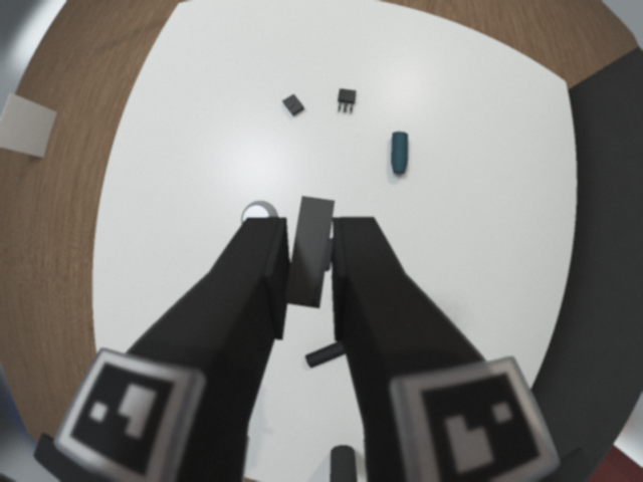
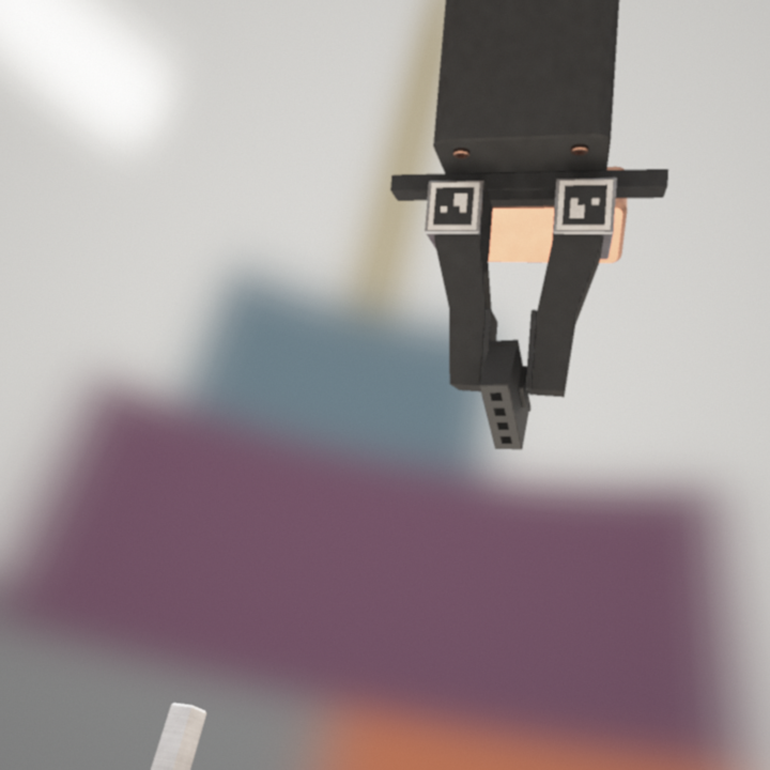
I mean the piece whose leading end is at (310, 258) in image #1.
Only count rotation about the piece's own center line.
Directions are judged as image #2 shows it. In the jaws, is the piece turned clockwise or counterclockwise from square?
Counterclockwise
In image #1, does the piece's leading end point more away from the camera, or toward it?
Away
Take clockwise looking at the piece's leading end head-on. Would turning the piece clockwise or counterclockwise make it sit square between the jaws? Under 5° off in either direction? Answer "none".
Clockwise
